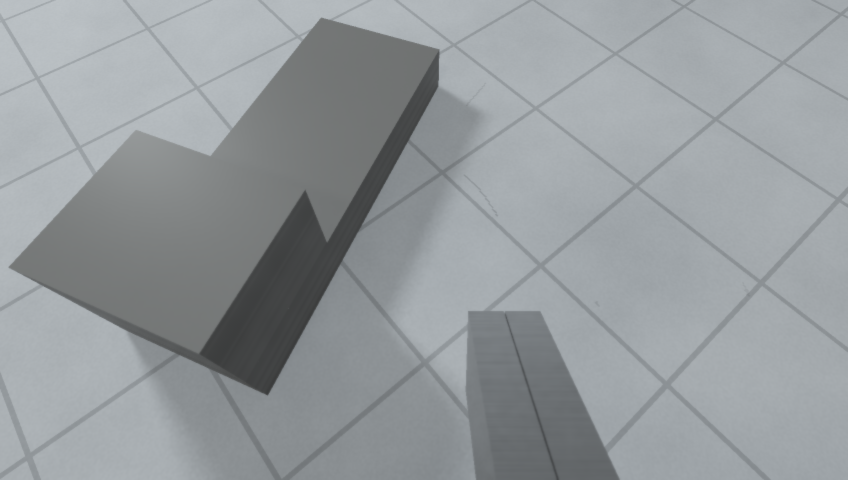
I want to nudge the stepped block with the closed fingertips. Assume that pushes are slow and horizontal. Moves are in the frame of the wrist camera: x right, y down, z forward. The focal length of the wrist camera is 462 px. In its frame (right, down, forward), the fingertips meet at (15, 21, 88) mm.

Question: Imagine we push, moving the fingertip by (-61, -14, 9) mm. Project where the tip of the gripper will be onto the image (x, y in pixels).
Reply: (203, 268)

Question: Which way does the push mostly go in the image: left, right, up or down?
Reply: left

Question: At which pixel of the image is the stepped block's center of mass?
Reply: (269, 196)

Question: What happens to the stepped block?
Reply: It slides, and turns clockwise by about 15° (seen from above).

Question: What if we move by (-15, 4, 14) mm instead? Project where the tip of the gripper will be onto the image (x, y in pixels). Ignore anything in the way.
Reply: (424, 351)
